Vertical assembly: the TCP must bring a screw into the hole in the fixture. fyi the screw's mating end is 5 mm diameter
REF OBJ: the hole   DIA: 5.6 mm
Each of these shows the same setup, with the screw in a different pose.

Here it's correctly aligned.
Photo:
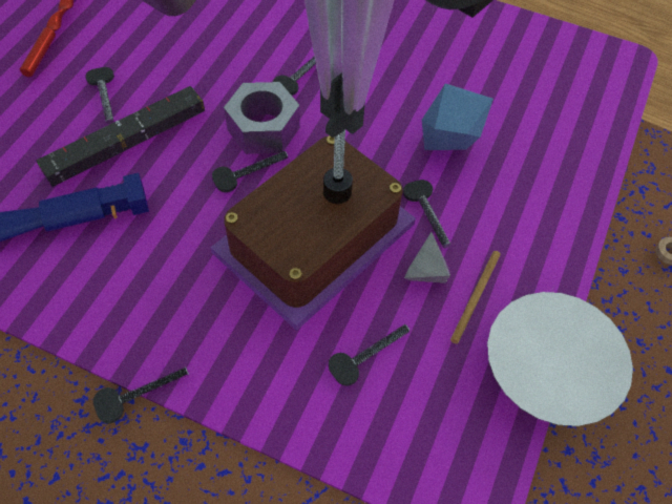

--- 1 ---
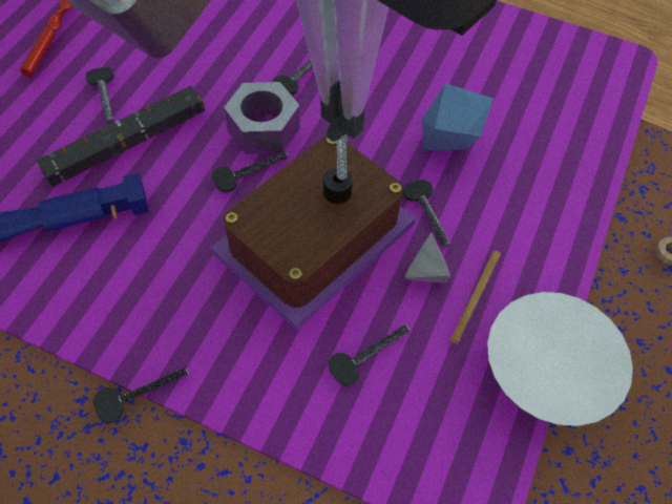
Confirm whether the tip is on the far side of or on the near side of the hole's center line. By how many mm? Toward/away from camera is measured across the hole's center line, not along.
1.2 mm to the far side
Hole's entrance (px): [338, 178]
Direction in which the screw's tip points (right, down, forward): [0.01, 0.49, 0.87]
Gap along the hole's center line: 0.9 mm

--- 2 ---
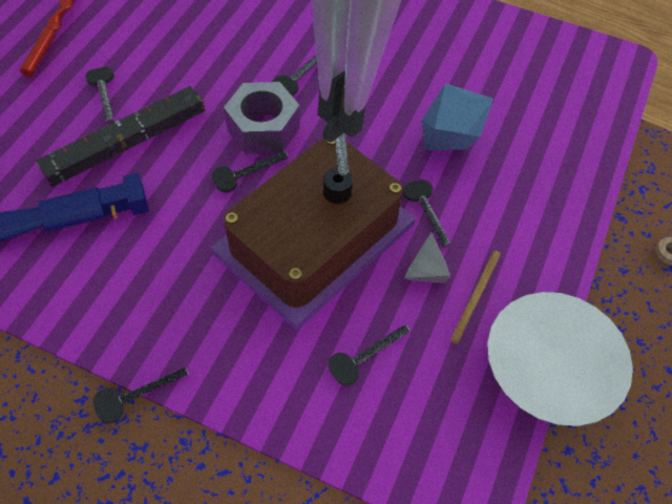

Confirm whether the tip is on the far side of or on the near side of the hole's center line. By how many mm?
4.1 mm to the near side
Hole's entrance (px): [338, 178]
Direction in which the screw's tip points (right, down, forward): [0.06, 0.40, 0.91]
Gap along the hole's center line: 11.6 mm

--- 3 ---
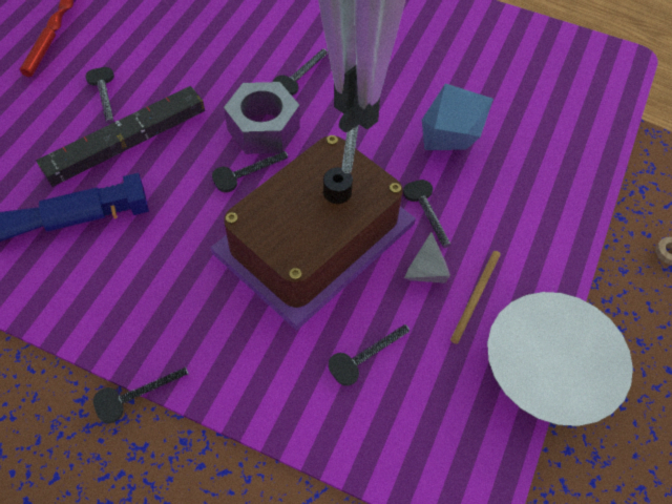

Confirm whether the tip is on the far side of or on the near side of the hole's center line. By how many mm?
3.3 mm to the near side
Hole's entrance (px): [338, 178]
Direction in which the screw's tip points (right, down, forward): [-0.07, 0.49, 0.87]
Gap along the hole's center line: 11.9 mm

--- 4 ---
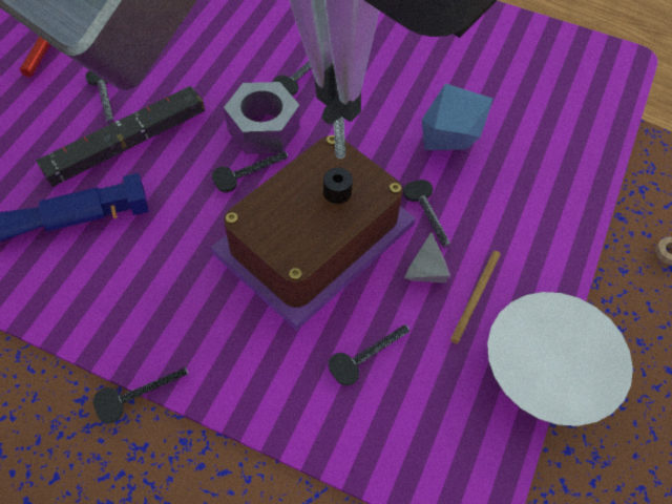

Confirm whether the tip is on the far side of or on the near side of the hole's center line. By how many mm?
1.4 mm to the far side
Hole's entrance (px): [338, 178]
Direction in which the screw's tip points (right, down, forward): [0.03, 0.39, 0.92]
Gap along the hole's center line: 17.6 mm

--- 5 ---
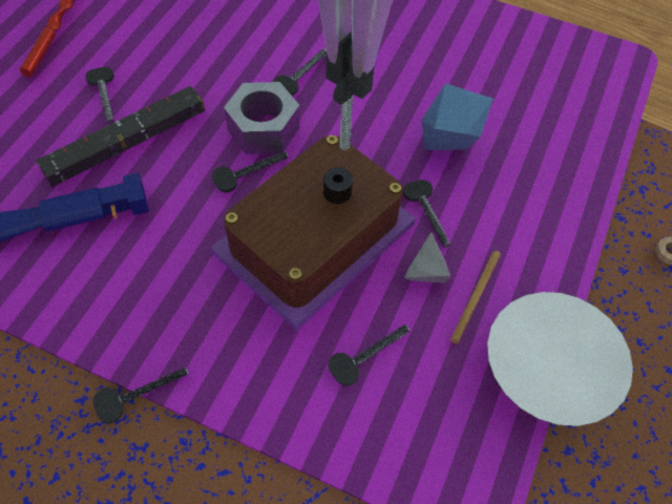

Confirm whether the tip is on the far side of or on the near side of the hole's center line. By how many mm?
3.3 mm to the far side
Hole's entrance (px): [338, 178]
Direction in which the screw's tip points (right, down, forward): [-0.02, 0.52, 0.85]
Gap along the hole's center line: 21.5 mm
